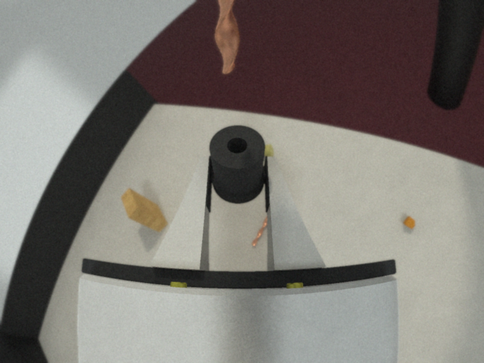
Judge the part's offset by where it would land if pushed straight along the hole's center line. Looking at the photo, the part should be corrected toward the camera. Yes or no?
Yes
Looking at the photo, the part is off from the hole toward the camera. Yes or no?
No
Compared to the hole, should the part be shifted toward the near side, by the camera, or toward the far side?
Toward the near side, 9.6 mm.
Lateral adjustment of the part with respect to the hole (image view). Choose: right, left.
Right
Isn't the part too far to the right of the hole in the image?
No
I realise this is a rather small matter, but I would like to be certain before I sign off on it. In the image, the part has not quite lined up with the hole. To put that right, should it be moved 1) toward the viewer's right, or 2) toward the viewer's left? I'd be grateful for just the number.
1
